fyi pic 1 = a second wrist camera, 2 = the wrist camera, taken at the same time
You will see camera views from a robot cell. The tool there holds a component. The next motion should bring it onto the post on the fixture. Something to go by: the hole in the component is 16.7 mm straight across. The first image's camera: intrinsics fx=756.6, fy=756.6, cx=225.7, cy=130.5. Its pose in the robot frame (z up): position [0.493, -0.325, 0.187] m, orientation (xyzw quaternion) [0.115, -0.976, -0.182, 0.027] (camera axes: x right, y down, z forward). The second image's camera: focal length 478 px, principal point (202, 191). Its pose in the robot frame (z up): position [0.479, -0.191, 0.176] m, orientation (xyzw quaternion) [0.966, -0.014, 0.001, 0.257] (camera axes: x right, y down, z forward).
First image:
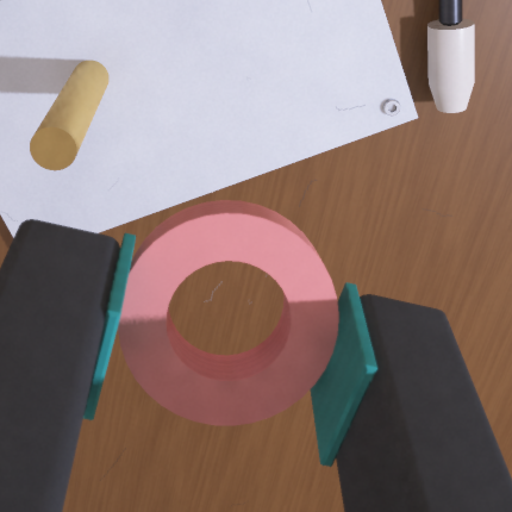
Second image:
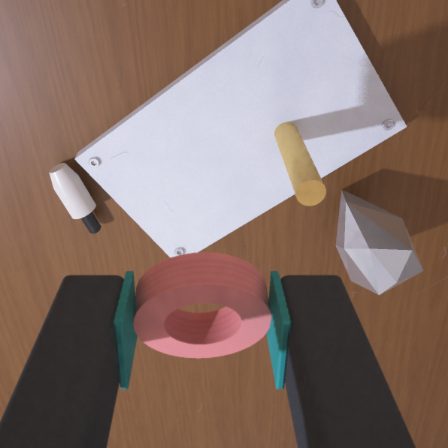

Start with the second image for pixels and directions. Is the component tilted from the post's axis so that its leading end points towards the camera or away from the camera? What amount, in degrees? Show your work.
Leading end at (201, 292)
10 mm back along its center line: (203, 332)
If it were straight, that would be at (201, 325)
The difference has a component of 8.4 px away from the camera
At about 3.52 px/mm, that's 8.4 / 3.52 = 2.4 mm
Its back end leans asin(2.4 / 10) = 14° that way, so its leading end points towards the camera
=> towards, 14 deg

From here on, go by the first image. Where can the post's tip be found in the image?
(53, 149)

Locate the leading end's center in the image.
(226, 299)

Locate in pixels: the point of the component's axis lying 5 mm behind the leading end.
(227, 312)

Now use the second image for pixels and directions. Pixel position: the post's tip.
(311, 193)

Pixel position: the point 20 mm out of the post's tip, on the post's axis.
(326, 231)

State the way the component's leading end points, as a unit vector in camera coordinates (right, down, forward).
[-0.04, -0.69, 0.72]

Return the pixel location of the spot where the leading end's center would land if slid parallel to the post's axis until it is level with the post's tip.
(200, 199)

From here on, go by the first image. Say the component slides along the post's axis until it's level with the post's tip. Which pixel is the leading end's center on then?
(223, 179)

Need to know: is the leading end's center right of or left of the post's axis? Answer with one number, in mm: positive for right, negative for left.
33.2

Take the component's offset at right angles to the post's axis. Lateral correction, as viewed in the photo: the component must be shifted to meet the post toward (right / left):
Left
